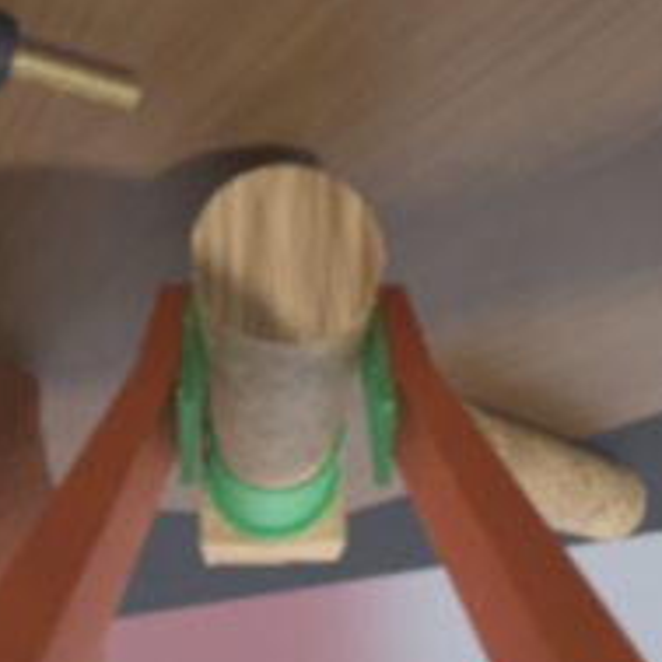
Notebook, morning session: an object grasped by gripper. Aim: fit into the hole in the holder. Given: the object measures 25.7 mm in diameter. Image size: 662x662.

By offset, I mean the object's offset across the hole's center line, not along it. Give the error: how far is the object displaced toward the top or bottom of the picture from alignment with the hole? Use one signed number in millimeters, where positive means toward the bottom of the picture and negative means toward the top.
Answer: +1 mm

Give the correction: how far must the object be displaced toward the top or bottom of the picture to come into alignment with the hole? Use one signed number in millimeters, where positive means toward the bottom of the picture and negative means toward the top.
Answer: -1 mm

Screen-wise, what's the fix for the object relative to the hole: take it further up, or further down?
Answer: Take it further up on the screen.
